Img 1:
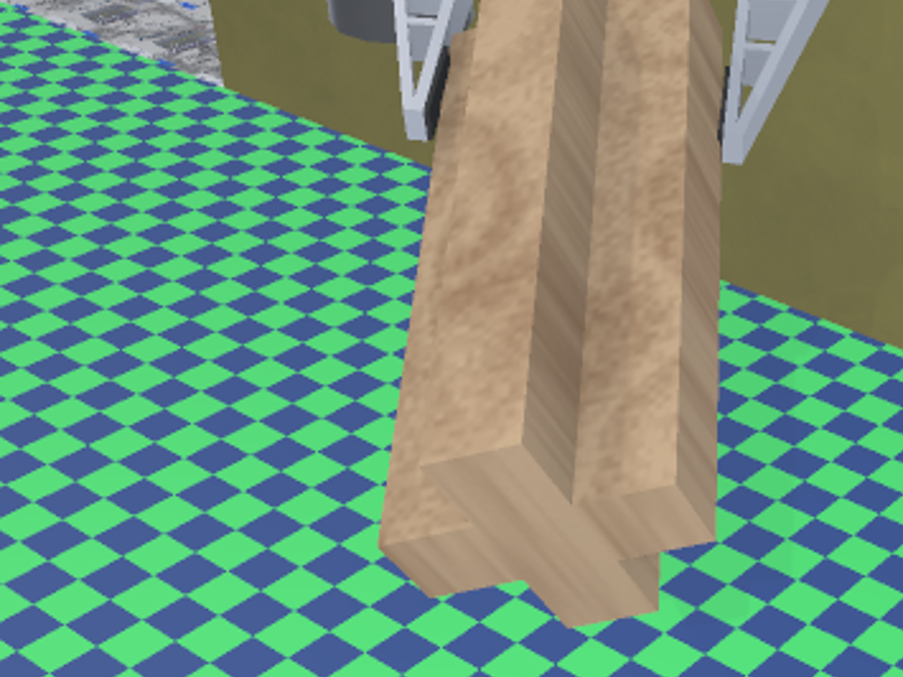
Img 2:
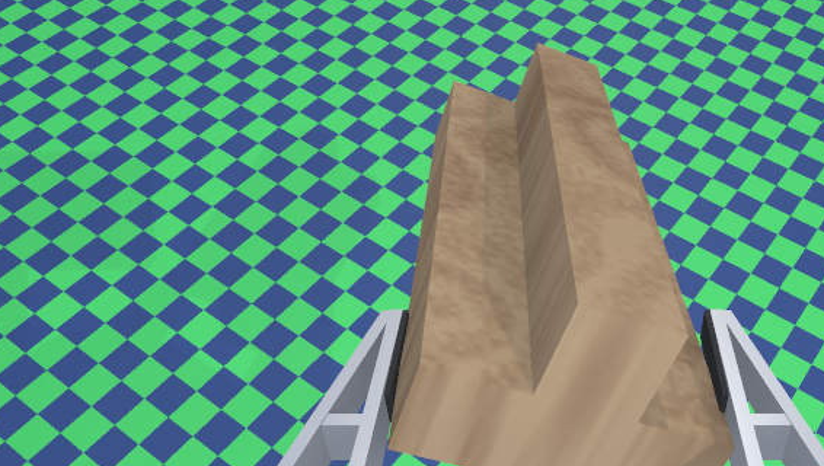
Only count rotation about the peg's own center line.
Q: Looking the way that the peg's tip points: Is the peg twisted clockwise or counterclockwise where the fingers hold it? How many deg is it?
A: 22° clockwise
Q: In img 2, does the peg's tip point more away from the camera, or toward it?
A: away
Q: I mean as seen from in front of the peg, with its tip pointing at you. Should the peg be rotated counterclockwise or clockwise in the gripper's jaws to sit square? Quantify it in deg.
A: 22° clockwise
